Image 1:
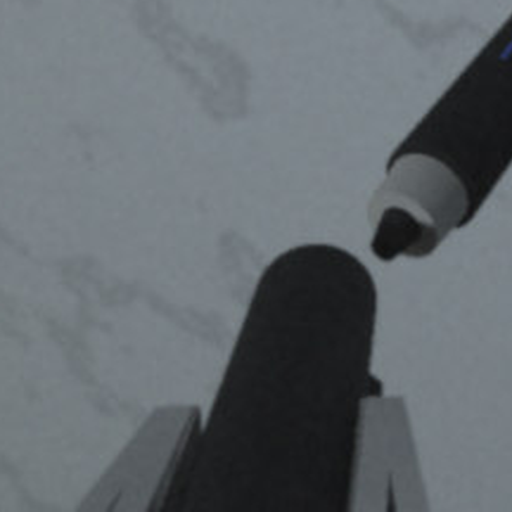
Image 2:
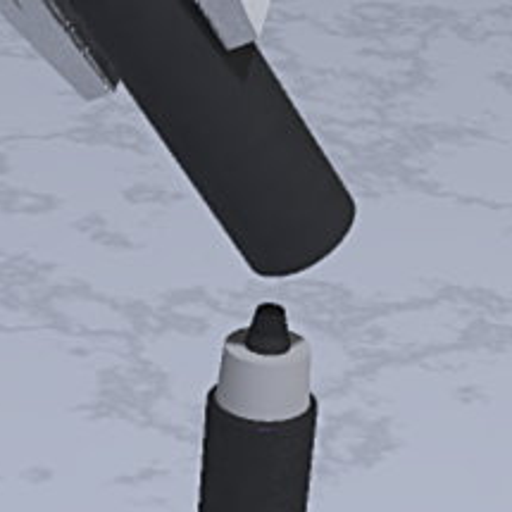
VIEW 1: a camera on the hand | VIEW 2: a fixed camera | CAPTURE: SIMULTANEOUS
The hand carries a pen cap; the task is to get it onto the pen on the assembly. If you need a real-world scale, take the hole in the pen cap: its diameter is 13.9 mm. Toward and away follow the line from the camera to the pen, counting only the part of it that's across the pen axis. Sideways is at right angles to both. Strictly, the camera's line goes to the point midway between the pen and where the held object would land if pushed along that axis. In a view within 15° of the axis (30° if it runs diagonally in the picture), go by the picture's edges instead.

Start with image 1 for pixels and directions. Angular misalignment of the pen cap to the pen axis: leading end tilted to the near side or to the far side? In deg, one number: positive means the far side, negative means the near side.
34

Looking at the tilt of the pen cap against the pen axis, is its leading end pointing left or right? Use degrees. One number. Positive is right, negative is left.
-12

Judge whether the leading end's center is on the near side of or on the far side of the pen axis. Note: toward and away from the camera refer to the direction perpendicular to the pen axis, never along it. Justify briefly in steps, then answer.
Image 1: leading end at [316, 300], pen at [382, 250]
Image 2: leading end at [302, 234], pen at [270, 309]
Let g be the gap along the axis, d the offset away from image 1's camera, and s the offset to the right in image 1
s ≈ -2.7 mm
In image 1 it looks 10.1 mm out along the axis: 0.8 g + 0.59 d + 0.01 s = 10.1
In image 2 it looks 3.2 mm across the axis (right is positive): 0.73 d - 0.68 s = 3.2
Solving: g = 11.3 mm, d = 1.9 mm
Final answer: Far side
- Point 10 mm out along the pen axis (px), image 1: [342, 301]
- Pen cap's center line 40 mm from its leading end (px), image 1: [269, 497]
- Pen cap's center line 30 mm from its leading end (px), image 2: [185, 57]
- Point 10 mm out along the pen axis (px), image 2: [277, 239]
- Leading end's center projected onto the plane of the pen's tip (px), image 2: [294, 313]
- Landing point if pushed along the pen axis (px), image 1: [362, 243]
